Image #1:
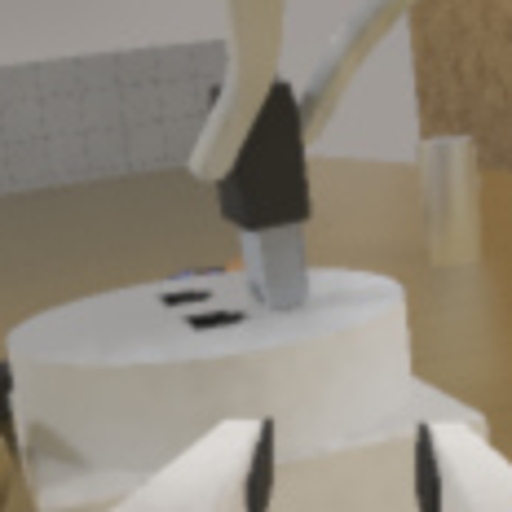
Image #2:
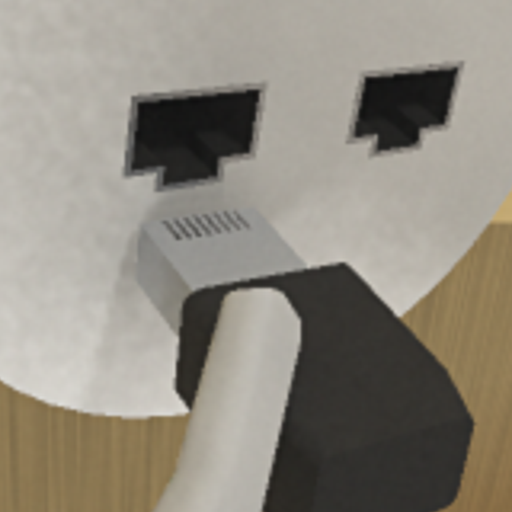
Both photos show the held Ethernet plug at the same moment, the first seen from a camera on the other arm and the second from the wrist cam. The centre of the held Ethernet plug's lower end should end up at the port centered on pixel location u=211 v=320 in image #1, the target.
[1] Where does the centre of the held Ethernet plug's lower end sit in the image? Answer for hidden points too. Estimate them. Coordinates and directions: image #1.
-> [276, 300]
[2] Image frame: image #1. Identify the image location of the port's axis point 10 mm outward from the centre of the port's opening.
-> [203, 264]
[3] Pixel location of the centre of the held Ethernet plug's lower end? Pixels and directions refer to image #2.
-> [194, 241]
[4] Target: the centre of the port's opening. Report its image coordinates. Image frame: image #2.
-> [196, 128]
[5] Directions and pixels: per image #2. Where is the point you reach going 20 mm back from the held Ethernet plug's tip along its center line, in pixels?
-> [288, 356]
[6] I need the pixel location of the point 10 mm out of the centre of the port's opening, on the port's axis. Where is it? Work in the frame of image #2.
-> [251, 182]
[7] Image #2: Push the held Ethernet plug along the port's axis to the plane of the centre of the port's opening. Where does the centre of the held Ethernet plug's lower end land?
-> [188, 234]
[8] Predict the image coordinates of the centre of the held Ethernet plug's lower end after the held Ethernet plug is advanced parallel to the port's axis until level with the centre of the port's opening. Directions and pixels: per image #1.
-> [277, 308]
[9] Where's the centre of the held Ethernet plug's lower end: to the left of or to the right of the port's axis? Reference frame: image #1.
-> Right
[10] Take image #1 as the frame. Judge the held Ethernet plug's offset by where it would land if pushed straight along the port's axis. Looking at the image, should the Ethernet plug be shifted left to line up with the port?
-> Yes
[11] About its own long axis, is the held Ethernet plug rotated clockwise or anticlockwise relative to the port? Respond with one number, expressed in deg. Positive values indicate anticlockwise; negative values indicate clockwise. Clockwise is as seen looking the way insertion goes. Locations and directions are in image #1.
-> 1.1
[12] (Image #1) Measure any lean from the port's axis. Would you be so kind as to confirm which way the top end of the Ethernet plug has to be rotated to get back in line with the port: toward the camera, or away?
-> Away
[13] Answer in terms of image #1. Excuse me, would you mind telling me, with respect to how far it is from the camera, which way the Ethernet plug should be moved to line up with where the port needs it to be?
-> Nearer the camera
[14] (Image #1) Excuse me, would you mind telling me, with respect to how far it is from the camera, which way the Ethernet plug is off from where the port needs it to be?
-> Too far from the camera
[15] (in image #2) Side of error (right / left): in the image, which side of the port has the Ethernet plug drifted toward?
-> Left
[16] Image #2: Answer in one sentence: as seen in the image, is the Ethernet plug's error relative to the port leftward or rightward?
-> Its error is leftward.
